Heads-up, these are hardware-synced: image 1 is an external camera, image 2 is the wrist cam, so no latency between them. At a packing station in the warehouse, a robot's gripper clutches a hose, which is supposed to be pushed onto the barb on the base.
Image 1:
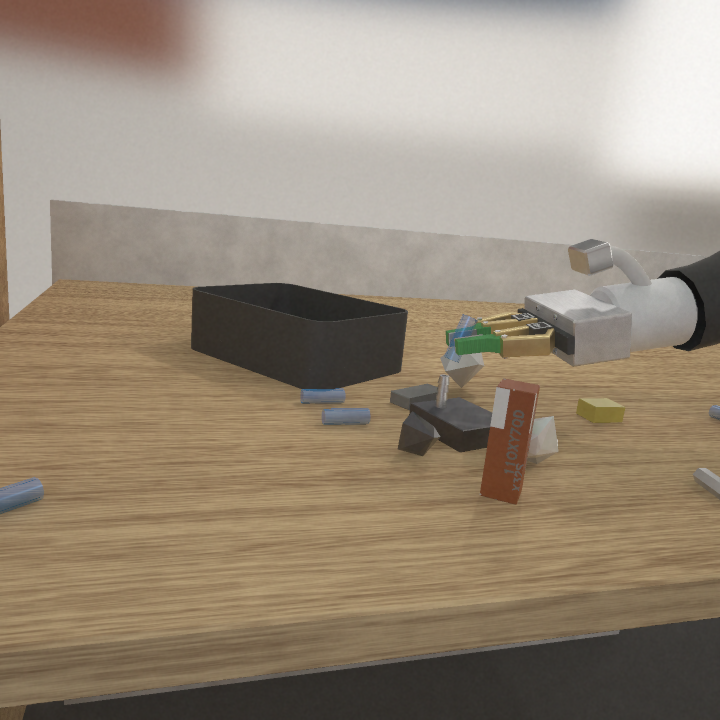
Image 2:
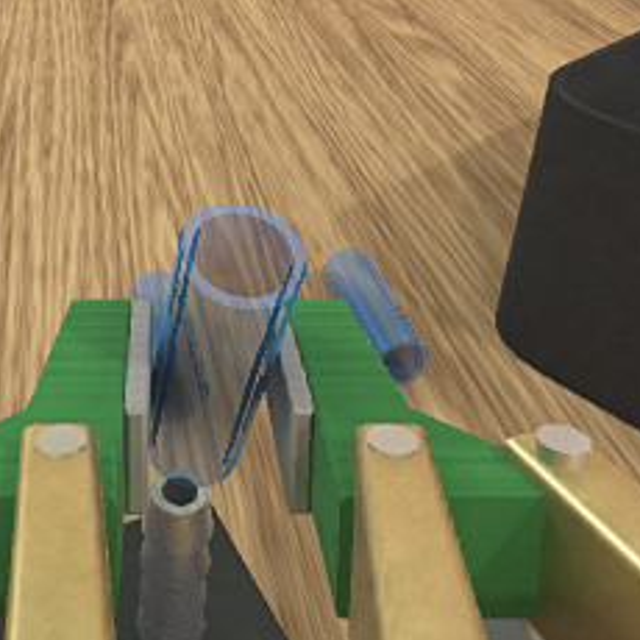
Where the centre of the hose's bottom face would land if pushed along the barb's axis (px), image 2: (186, 516)
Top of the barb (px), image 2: (179, 491)
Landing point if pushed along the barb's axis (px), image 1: (449, 375)

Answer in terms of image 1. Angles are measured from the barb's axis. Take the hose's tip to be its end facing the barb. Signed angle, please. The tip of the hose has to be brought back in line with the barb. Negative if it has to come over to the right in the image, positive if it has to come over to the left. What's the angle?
-16°

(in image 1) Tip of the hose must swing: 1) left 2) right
2

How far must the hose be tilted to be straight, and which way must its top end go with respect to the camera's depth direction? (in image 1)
10 degrees, top end toward the camera
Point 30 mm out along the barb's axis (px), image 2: (191, 321)
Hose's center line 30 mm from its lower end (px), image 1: (465, 327)
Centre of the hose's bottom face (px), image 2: (191, 437)

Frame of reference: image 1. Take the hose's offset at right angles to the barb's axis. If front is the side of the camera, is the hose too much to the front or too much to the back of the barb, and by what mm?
Too much to the back, 2.2 mm.

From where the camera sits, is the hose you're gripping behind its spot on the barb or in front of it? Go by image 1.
Behind
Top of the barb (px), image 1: (444, 375)
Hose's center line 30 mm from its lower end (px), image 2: (227, 308)
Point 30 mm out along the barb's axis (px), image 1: (449, 342)
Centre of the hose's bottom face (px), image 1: (451, 359)
